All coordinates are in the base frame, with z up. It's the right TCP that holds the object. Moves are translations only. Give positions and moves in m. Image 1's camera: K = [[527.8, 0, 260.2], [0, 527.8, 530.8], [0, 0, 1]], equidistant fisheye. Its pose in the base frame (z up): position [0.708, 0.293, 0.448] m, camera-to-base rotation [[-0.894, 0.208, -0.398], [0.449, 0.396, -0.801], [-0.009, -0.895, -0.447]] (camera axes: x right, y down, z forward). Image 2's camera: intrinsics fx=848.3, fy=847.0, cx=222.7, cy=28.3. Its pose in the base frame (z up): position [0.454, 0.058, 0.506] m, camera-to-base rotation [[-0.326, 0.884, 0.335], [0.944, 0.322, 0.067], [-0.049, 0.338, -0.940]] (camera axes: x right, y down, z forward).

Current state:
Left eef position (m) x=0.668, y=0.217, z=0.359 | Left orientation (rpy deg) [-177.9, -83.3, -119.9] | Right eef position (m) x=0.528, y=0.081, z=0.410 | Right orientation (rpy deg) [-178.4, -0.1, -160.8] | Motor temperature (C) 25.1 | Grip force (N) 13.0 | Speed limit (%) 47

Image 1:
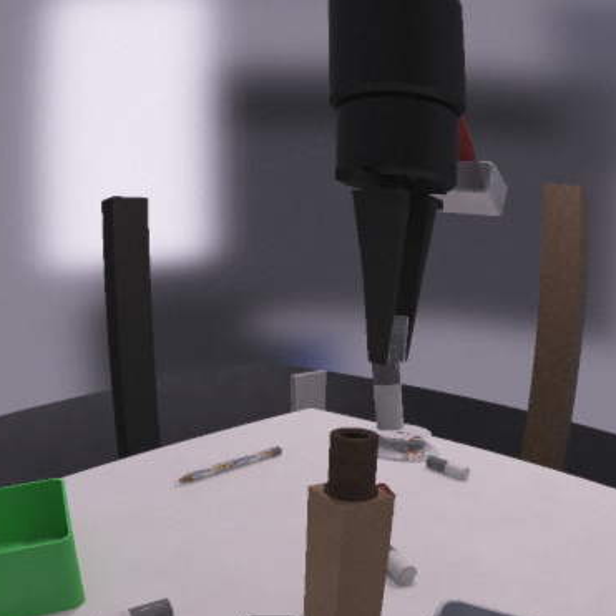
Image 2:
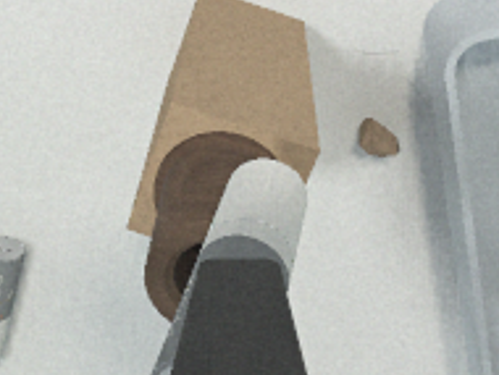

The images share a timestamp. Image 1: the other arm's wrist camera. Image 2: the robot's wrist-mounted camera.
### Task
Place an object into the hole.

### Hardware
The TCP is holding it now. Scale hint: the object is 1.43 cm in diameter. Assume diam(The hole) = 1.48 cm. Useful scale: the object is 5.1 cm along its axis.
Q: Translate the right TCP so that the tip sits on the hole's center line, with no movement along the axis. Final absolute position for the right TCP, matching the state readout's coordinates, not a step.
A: x=0.550, y=0.078, z=0.410
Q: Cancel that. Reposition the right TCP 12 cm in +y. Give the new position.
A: x=0.528, y=0.201, z=0.410
